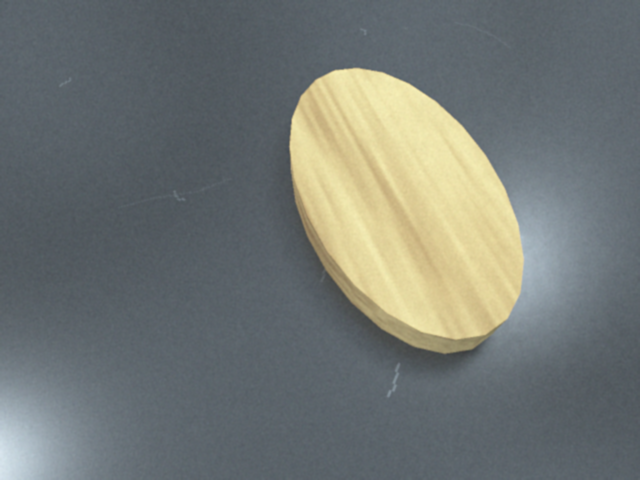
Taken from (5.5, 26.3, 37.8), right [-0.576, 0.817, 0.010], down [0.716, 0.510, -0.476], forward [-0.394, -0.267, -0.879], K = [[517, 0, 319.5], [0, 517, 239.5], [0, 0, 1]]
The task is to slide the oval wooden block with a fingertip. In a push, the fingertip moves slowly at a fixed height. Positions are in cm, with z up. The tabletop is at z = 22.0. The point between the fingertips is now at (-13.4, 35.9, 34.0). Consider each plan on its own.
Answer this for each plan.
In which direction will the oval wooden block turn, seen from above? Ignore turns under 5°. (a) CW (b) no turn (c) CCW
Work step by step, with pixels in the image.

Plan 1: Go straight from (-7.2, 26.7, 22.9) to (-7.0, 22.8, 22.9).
Center of mass: (396, 195)
Path: (537, 188) to (435, 138)
Looking along the push, its line passes 2.8 cm right of the center of mass.
Pushing on the right turns it counterclockwise.
Answer: c

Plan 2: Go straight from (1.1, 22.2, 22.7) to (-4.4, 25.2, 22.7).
Center of mass: (396, 195)
Path: (291, 302) to (459, 226)
Looking along the push, its line passes 2.0 cm right of the center of mass.
Pushing on the right turns it counterclockwise.
Answer: c

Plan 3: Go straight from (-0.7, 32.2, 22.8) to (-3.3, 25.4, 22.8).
Center of mass: (396, 195)
Path: (624, 447) to (448, 251)
The line of the push goes through the center of mass.
That leaves almost no lever to turn it.
Answer: b

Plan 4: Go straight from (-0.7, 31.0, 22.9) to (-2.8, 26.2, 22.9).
Center of mass: (396, 195)
Path: (584, 421) to (466, 274)
Looking along the push, its line passes 0.1 cm right of the center of mass.
That leaves almost no lever to turn it.
Answer: b

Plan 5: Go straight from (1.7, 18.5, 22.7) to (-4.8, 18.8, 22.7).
Center of mass: (396, 195)
Path: (188, 253) to (312, 131)
Looking along the push, its line passes 4.1 cm left of the center of mass.
Pushing on the left turns it clockwise.
Answer: a

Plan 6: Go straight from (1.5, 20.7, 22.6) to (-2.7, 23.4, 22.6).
Center of mass: (396, 195)
Path: (246, 286) to (387, 235)
Looking along the push, its line passes 1.3 cm right of the center of mass.
Pushing on the right turns it counterclockwise.
Answer: c

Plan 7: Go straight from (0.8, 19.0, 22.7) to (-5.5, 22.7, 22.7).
Center of mass: (396, 195)
Path: (217, 242) to (410, 169)
Looking along the push, its line passes 0.8 cm left of the center of mass.
Pushing on the left turns it clockwise.
Answer: a

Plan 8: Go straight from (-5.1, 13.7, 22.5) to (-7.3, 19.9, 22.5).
Center of mass: (396, 195)
Path: (215, 73) to (373, 107)
Looking along the push, its line passes 3.9 cm left of the center of mass.
Pushing on the left turns it clockwise.
Answer: a
